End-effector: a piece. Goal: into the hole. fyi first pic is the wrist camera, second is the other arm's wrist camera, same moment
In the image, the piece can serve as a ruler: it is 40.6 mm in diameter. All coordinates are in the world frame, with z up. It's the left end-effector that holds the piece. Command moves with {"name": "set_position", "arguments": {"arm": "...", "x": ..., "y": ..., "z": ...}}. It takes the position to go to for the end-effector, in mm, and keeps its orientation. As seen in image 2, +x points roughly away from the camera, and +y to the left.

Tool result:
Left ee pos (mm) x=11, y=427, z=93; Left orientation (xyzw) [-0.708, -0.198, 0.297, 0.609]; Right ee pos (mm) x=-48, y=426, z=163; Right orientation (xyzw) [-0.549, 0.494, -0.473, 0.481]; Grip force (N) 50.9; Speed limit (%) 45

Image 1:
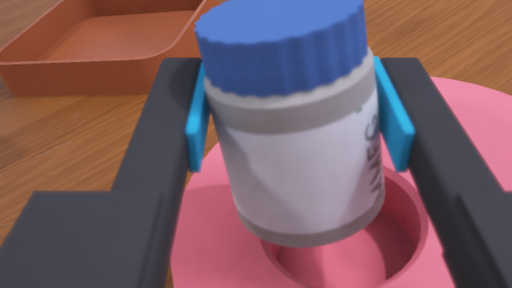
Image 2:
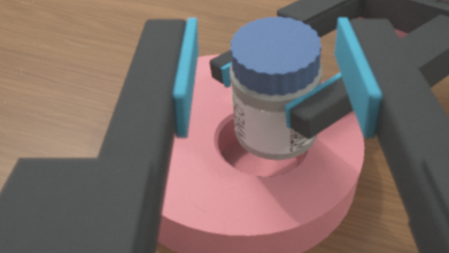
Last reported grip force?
50.9 N

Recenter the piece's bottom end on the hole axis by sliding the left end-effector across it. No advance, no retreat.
{"name": "set_position", "arguments": {"arm": "left", "x": 15, "y": 434, "z": 93}}
